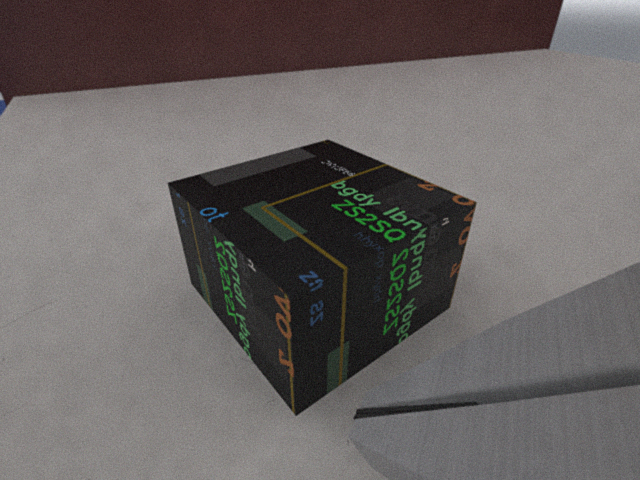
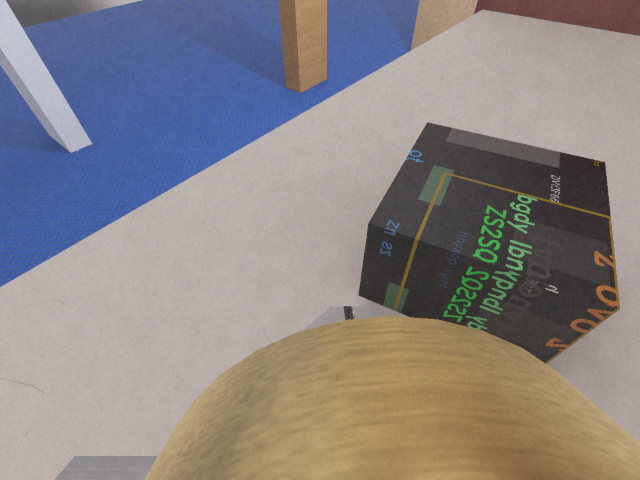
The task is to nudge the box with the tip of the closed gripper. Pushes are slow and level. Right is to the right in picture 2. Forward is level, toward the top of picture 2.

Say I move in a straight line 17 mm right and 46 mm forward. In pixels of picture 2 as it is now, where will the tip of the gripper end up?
(375, 238)

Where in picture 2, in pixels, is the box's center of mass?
(475, 231)

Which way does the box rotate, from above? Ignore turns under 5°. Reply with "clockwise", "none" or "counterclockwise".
clockwise
